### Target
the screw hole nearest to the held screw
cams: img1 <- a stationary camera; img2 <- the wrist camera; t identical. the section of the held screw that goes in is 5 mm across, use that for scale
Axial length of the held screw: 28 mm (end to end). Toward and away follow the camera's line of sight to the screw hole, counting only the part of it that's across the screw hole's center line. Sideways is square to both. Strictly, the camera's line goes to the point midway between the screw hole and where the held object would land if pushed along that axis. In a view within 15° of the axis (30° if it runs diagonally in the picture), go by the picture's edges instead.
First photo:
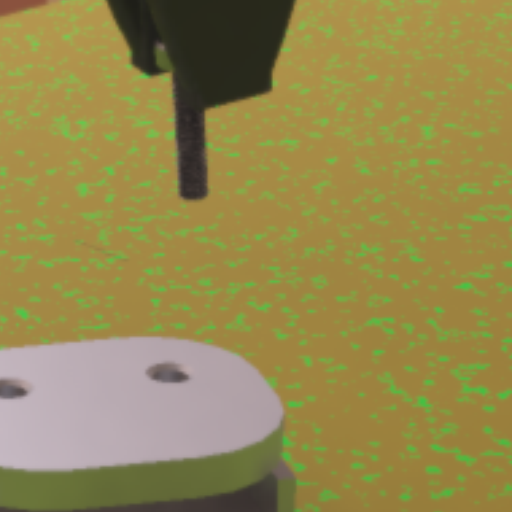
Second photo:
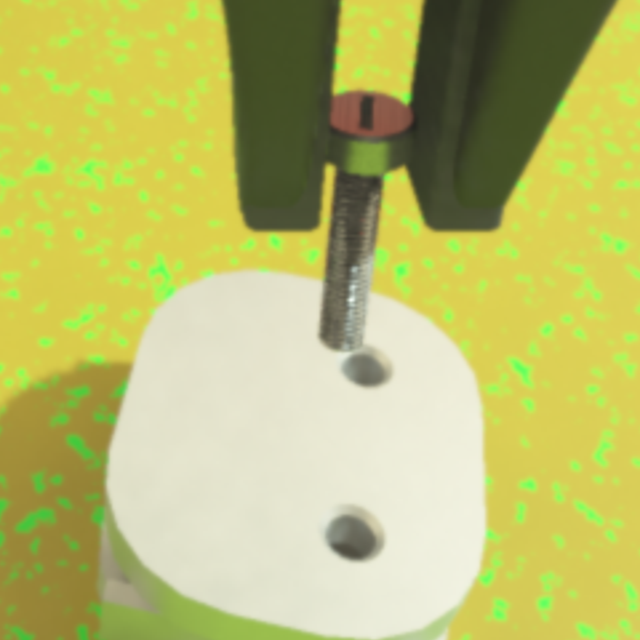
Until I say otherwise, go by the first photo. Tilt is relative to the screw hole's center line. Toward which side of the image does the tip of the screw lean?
Right
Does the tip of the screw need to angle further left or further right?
Further left
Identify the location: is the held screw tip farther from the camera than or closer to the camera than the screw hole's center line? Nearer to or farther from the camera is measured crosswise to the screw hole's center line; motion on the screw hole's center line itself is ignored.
Closer
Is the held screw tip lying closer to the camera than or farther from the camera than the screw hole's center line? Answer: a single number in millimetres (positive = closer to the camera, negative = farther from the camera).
7
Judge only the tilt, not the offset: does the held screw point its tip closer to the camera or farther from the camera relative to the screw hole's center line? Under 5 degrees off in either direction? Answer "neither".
Farther
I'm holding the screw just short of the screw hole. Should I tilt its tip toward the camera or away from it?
Toward the camera.
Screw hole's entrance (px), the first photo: [170, 372]
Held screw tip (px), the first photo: [193, 194]
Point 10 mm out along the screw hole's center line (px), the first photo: [170, 319]
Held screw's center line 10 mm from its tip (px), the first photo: [190, 140]
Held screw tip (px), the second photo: [340, 338]
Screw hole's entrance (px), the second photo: [352, 532]
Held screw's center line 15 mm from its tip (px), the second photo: [353, 224]
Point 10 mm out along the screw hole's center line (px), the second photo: [367, 485]
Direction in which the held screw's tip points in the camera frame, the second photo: [0.00, 0.84, 0.54]
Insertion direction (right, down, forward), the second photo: [-0.08, 0.78, 0.63]
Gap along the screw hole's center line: 35 mm
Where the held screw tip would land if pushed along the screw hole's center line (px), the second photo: [288, 527]
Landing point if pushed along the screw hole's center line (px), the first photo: [191, 390]
